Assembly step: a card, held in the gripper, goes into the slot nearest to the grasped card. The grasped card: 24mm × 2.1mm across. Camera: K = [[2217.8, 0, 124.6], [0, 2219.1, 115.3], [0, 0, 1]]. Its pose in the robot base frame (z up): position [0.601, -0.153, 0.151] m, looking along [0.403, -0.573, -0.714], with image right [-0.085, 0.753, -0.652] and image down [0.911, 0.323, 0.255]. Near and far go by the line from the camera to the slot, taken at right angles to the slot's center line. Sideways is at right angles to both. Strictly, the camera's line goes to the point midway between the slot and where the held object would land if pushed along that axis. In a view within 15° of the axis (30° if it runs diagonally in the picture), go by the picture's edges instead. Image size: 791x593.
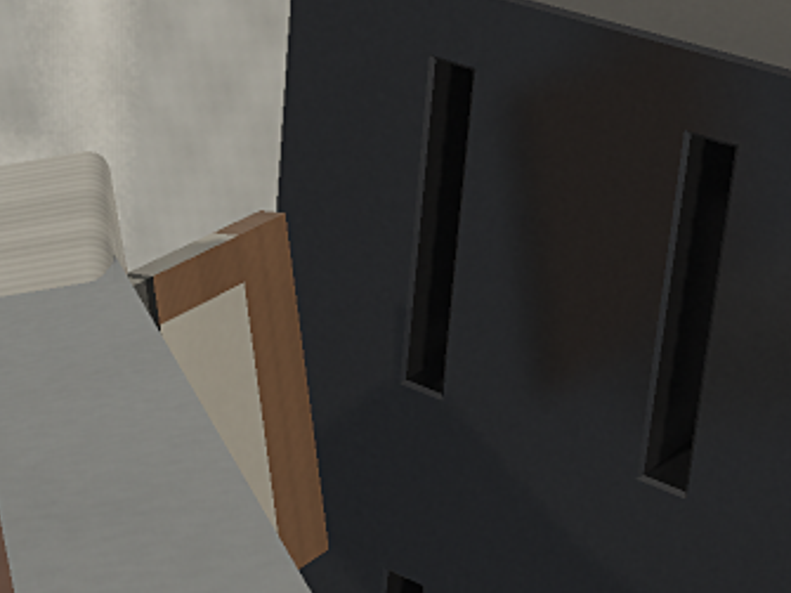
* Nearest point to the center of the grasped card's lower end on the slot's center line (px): (311, 297)
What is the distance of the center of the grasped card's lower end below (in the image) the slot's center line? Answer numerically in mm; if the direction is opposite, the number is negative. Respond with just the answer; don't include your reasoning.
4.4
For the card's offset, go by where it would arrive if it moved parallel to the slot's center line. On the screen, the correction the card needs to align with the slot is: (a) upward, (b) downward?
(a) upward
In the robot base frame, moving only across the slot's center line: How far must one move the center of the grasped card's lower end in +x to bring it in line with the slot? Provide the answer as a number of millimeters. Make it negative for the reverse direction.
-6.5
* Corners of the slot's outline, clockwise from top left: (432, 60), (471, 71), (439, 395), (403, 381)
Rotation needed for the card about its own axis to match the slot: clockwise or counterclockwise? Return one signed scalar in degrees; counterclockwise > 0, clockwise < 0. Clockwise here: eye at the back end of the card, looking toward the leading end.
-13
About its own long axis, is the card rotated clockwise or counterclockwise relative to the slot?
Counterclockwise
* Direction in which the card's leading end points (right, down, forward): [0.66, -0.26, 0.70]
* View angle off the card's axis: 44 degrees
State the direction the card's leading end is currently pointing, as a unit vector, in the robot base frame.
[-0.01, 0.01, -1.00]
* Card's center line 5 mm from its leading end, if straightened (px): (251, 407)
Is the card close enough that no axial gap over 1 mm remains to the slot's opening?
No
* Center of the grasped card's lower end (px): (296, 381)
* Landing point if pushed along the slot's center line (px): (420, 310)
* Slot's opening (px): (436, 231)
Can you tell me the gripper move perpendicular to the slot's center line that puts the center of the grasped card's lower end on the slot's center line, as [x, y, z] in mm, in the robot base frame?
[-6.5, 0.3, 0.0]
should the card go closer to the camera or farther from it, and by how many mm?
closer to the camera, 4.8 mm
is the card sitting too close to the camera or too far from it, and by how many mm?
too far from the camera, 4.8 mm
